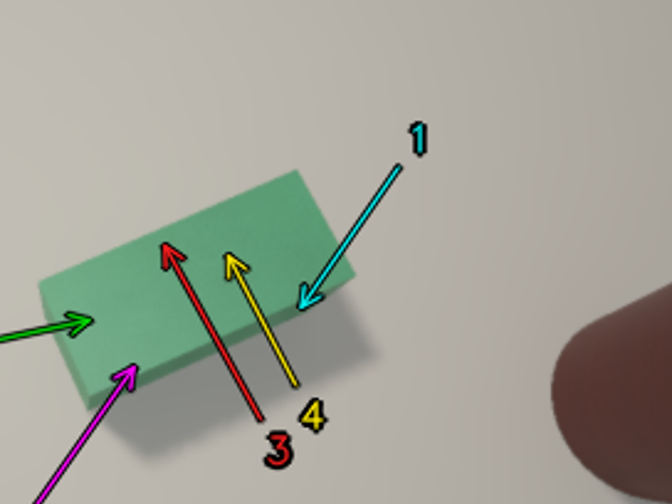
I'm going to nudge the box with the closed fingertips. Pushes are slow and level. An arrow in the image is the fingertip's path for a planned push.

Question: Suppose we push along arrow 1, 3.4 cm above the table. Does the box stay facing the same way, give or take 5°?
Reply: No
